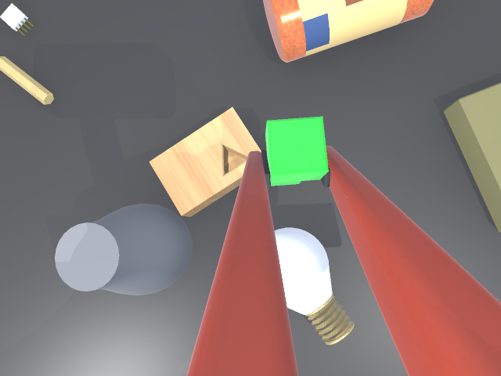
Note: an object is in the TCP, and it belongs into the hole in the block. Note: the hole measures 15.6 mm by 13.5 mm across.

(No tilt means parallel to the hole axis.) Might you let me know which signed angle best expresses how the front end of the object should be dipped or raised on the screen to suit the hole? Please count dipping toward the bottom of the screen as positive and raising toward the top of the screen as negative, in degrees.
-3°

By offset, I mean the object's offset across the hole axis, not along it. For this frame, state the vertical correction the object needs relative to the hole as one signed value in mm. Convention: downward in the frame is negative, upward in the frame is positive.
+11.0 mm

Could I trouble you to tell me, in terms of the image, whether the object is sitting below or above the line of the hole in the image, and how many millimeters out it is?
Below, 11.0 mm

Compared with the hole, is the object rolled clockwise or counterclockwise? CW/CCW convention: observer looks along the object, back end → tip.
clockwise

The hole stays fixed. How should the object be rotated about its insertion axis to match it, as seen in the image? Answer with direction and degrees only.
counterclockwise 28 degrees

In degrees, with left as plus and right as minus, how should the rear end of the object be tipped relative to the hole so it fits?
+6°

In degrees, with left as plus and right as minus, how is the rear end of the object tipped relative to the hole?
-6°
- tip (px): [283, 176]
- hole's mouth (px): [232, 158]
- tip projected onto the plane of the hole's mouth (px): [283, 179]
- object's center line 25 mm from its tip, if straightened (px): [282, 167]
